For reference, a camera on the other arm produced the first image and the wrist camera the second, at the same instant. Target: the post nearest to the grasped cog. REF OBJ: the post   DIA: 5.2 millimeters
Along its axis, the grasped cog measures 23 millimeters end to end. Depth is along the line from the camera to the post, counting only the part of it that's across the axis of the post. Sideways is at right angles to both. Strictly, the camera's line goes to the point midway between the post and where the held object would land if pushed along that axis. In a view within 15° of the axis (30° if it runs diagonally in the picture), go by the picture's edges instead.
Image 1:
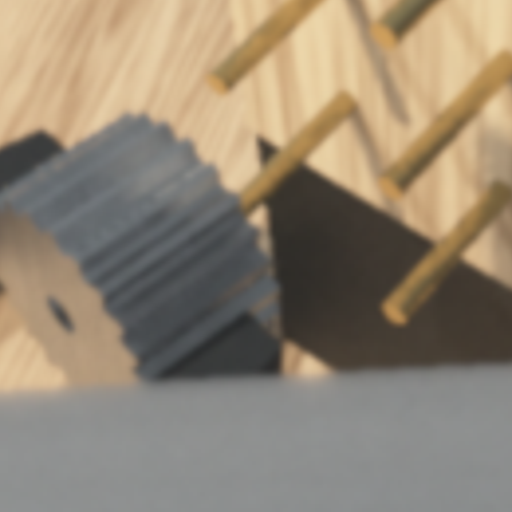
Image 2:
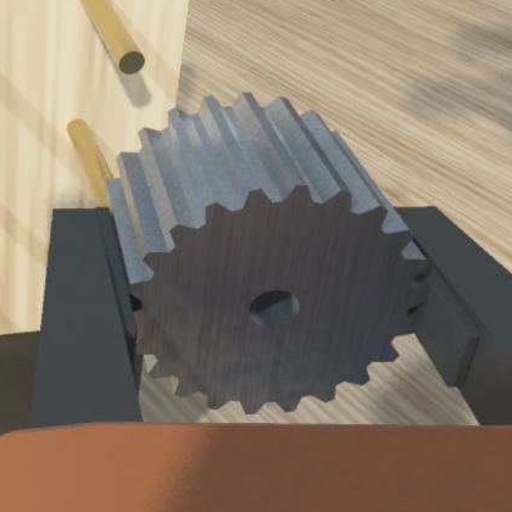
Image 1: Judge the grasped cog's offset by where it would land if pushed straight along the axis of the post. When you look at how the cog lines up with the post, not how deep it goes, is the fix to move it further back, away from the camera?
Yes
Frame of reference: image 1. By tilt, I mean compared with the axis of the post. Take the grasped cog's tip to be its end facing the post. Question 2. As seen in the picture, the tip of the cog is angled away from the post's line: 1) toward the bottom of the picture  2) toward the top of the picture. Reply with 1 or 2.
1
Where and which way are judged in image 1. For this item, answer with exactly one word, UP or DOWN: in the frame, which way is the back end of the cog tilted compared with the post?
UP
